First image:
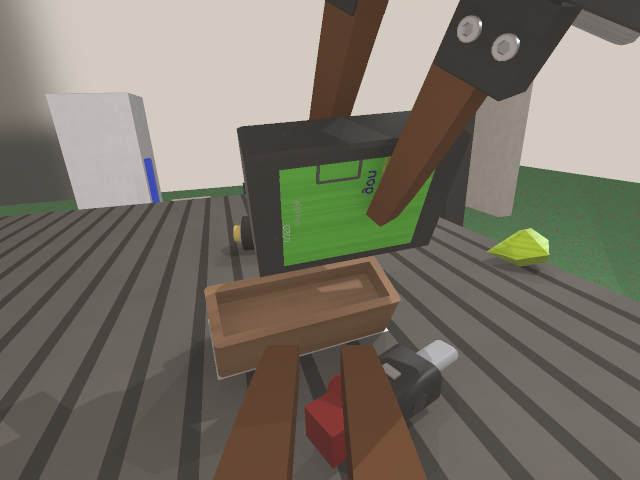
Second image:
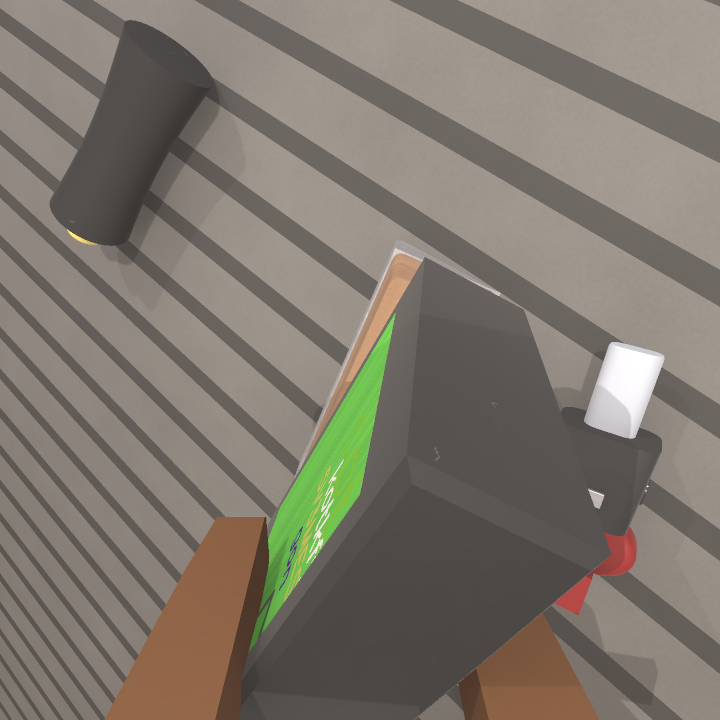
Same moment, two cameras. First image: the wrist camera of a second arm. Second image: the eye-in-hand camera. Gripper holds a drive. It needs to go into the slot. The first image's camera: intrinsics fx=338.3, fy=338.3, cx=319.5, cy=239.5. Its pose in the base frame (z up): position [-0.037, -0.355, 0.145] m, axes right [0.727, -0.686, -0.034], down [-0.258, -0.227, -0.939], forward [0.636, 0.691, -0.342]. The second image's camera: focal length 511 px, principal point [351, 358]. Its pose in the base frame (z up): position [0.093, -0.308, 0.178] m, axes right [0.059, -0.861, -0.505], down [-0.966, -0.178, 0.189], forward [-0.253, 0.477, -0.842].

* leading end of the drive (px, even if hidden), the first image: [341, 245]
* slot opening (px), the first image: [306, 294]
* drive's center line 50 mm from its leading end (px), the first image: [356, 130]
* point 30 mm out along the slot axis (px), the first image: [315, 243]
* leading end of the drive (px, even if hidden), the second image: [377, 428]
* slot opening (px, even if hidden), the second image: [381, 445]
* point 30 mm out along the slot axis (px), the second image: [372, 534]
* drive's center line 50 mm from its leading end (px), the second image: [325, 705]
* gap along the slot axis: 19.0 mm
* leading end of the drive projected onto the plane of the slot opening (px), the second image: [382, 383]
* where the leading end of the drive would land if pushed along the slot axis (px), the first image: [333, 275]
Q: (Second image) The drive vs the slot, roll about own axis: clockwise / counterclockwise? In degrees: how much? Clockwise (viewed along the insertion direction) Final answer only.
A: clockwise, 5 degrees
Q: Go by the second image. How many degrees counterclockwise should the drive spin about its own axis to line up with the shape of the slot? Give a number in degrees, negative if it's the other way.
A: 5
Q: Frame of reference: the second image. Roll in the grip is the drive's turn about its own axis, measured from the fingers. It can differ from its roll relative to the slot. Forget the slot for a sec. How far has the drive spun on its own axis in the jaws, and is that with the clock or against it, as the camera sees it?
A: 26 degrees with the clock
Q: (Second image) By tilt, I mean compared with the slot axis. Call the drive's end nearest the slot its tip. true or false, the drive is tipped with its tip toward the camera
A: true
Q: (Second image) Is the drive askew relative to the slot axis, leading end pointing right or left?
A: right
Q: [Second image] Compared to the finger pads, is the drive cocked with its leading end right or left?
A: right
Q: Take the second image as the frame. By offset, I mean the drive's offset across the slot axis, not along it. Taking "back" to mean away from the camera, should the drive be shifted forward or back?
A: back
